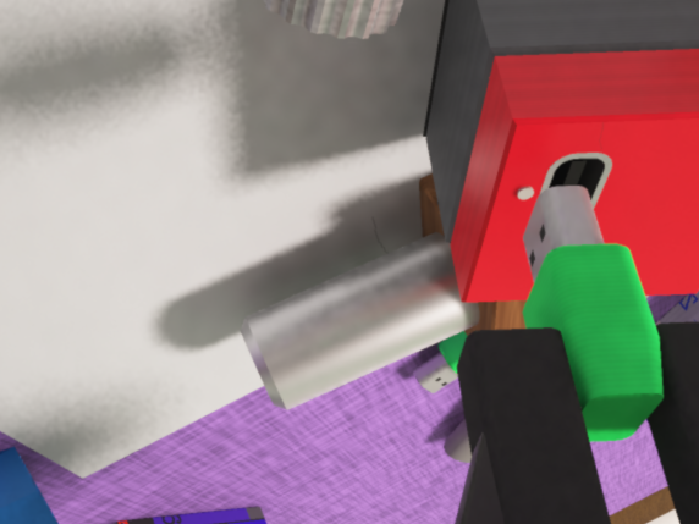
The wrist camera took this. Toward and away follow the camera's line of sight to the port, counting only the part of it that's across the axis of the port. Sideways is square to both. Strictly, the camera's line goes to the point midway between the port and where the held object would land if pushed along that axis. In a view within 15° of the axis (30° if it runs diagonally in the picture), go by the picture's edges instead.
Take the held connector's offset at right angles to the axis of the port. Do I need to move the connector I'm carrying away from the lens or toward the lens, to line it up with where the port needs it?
I need to move it away from the lens.
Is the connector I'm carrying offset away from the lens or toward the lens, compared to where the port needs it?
It's offset toward the lens.
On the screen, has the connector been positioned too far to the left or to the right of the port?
It has been positioned too far to the left.
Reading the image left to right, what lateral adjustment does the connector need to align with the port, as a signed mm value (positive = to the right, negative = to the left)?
+2.8 mm
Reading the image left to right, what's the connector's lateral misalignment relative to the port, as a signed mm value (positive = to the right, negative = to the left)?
-2.8 mm
